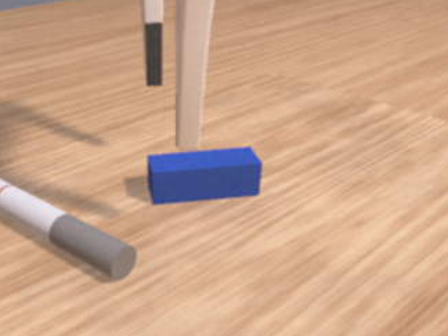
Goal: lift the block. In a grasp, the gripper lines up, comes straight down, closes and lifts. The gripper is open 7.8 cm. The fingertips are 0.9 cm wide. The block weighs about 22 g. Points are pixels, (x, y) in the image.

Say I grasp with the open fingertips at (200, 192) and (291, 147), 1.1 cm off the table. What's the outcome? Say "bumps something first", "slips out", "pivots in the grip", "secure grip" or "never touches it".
slips out
